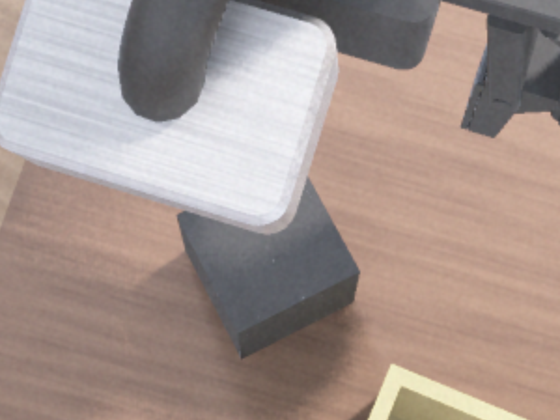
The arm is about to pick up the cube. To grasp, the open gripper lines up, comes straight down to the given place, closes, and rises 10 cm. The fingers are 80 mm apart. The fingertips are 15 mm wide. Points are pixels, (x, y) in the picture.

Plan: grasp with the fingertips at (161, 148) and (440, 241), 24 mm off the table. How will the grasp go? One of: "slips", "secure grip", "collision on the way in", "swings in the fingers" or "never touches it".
slips
